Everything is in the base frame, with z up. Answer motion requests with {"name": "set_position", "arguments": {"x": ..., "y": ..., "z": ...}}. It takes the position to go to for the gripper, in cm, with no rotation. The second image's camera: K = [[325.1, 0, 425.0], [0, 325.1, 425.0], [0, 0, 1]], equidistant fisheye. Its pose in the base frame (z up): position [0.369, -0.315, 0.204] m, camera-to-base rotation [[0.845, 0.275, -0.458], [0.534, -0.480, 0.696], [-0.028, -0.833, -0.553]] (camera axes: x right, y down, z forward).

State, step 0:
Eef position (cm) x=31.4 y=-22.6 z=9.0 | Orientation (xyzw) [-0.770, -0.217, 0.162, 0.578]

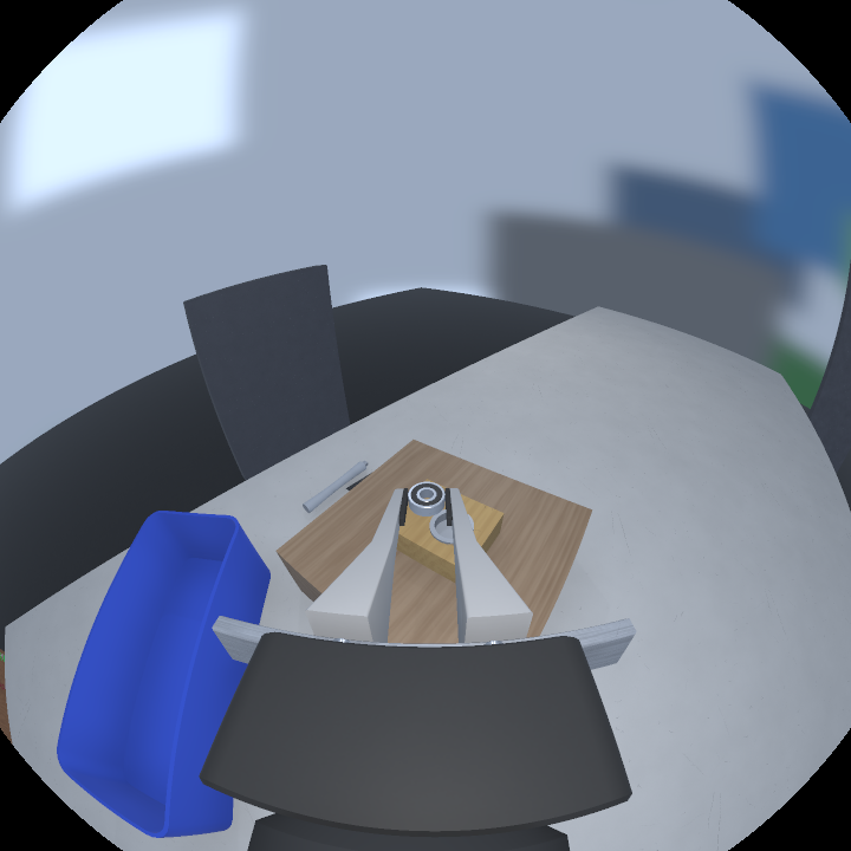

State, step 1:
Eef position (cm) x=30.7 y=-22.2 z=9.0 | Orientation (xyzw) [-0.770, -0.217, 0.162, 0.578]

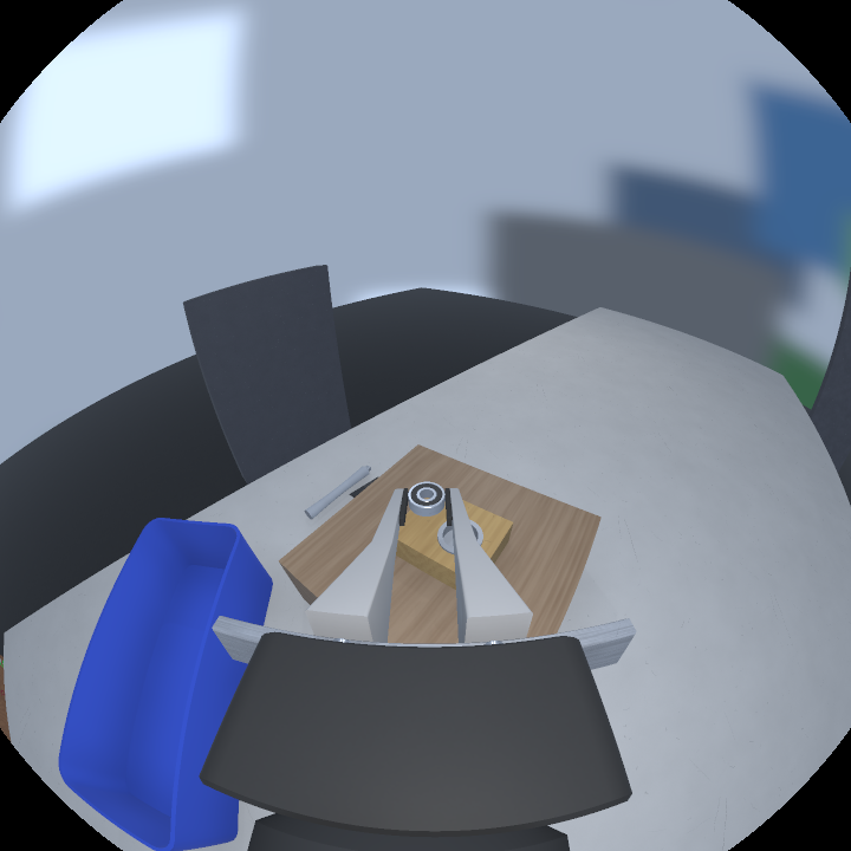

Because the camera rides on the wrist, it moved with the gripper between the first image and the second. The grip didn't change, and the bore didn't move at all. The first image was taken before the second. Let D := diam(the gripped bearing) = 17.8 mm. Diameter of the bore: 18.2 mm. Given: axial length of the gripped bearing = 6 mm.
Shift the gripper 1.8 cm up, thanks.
{"name": "set_position", "arguments": {"x": 30.7, "y": -22.2, "z": 10.8}}
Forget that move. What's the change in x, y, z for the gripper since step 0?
x=-0.7 y=0.4 z=0.0
